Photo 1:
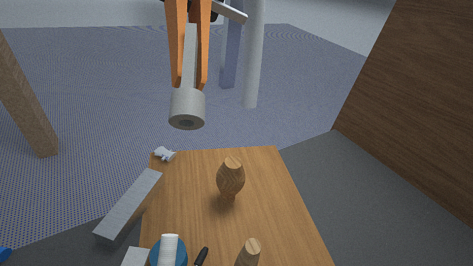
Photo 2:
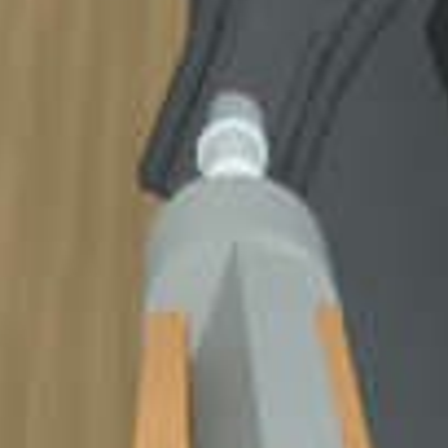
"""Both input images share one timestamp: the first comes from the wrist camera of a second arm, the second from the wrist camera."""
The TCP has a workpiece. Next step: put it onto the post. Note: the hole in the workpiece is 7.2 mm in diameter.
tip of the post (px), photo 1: (170, 235)
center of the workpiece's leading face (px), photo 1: (186, 123)
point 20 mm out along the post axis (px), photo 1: (176, 184)
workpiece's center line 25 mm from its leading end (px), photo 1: (189, 78)
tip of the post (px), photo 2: (235, 188)
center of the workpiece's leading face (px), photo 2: (234, 262)
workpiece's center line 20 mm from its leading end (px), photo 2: (246, 353)
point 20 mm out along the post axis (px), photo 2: (237, 222)
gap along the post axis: 47.4 mm
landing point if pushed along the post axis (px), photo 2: (228, 176)
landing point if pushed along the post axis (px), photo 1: (172, 235)
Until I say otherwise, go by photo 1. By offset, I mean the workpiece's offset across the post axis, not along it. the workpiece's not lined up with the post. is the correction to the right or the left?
to the left
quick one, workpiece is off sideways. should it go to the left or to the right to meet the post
to the left
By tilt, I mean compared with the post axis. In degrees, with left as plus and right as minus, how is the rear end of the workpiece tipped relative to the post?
+3.4°
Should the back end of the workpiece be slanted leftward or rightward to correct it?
It should be slanted rightward.
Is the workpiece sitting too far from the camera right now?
No
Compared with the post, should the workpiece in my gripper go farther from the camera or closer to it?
It should go farther from the camera.
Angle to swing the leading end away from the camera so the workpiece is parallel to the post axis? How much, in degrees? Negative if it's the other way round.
8.8
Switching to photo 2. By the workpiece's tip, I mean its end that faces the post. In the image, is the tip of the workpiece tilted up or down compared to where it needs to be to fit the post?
up
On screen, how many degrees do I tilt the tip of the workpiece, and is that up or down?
9.3°, down
